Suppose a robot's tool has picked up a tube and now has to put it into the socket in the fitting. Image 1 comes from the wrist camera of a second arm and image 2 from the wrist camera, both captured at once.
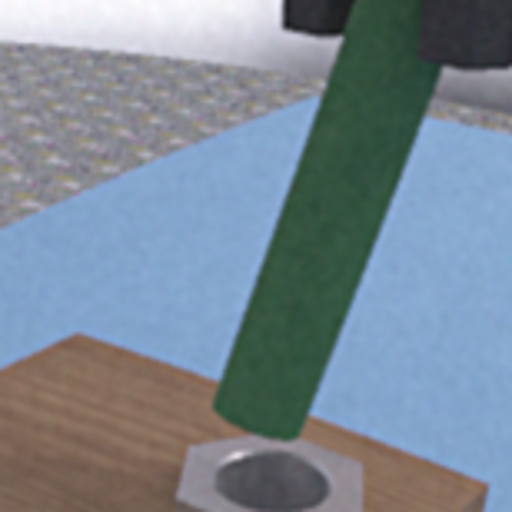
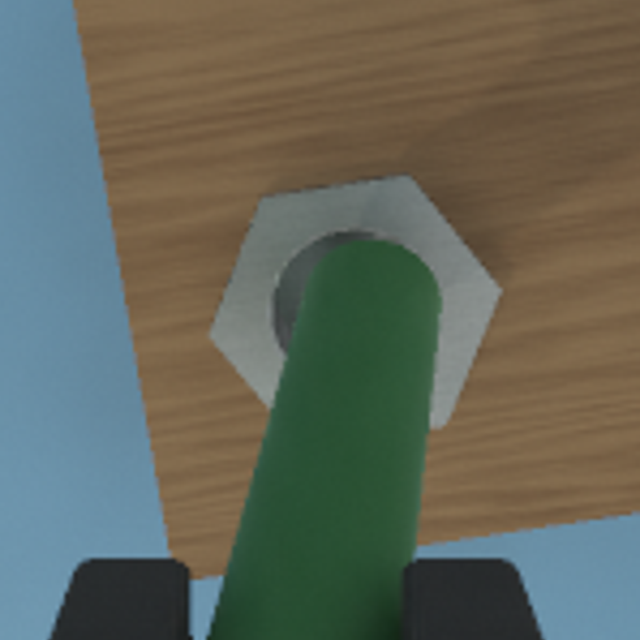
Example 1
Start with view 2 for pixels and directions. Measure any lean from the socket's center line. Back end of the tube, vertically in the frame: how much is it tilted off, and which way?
15°, down
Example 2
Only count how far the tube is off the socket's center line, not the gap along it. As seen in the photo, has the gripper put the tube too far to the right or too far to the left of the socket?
It has put it too far to the right.
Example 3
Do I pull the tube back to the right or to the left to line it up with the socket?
left
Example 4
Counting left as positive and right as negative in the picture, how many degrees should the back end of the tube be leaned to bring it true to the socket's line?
-7°
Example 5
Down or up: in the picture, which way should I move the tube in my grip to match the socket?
down
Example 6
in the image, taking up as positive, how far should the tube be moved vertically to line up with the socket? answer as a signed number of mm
-3.5 mm
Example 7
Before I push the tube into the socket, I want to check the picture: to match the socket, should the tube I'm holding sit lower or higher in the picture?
lower
